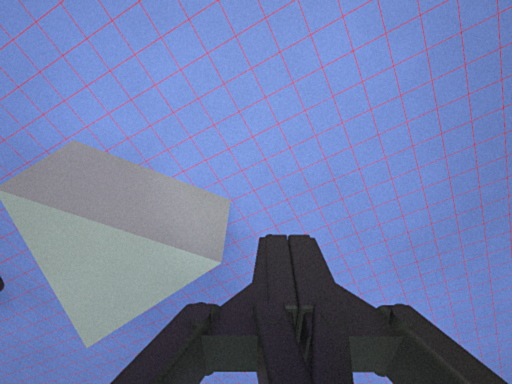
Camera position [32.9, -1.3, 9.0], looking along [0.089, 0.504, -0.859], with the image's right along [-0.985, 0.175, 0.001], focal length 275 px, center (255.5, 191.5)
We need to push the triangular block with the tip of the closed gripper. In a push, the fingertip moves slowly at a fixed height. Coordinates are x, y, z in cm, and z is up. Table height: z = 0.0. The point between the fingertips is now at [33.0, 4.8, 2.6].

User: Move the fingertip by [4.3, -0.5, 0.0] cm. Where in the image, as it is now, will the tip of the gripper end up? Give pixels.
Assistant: [148, 259]

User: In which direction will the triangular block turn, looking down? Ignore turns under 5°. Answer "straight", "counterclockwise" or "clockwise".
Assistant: counterclockwise

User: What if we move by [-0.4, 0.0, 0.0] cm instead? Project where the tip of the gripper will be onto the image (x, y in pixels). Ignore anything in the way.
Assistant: [298, 253]
